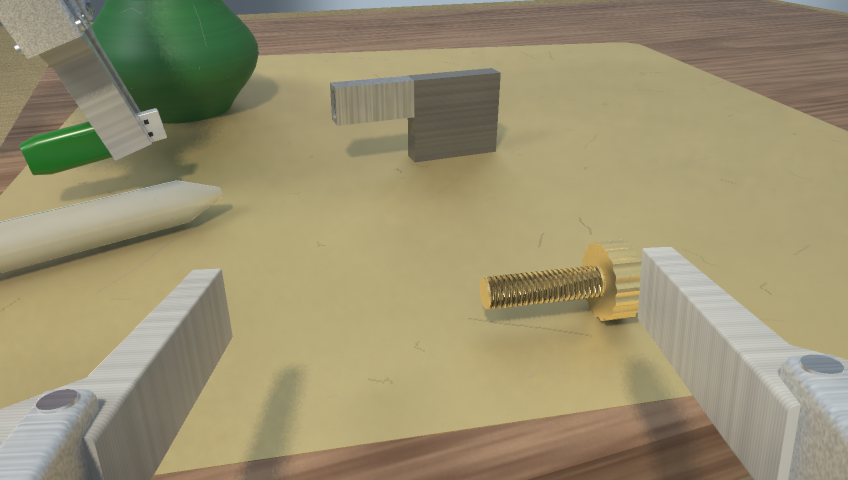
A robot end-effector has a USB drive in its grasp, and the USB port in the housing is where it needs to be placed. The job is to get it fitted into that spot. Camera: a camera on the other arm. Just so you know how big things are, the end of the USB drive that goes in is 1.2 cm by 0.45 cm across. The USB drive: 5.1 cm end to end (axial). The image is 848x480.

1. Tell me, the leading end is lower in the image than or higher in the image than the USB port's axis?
lower
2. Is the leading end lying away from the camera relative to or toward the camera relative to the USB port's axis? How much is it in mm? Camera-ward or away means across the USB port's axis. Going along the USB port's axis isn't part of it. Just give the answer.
away, 0.2 mm
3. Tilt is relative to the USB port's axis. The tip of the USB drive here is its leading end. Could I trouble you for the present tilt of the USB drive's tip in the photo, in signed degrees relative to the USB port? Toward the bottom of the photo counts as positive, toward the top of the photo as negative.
-9.8°
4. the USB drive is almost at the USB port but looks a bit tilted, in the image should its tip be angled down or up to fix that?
its tip should be angled down.
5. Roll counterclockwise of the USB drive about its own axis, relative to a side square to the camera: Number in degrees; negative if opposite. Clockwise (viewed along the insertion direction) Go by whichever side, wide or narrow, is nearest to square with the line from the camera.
-15.5
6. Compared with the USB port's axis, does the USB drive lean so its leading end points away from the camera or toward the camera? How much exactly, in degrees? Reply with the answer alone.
away, 5.2°
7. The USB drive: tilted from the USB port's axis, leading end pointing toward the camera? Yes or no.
no
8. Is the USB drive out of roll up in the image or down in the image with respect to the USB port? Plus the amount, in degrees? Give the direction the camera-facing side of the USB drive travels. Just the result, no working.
up, 1.5°
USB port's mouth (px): (333, 104)
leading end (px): (161, 123)
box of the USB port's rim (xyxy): [331, 89, 335, 119]
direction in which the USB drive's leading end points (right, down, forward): [0.87, -0.34, 0.36]
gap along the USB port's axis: 72.4 mm
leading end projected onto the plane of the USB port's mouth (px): (333, 105)
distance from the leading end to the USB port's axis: 0.8 mm
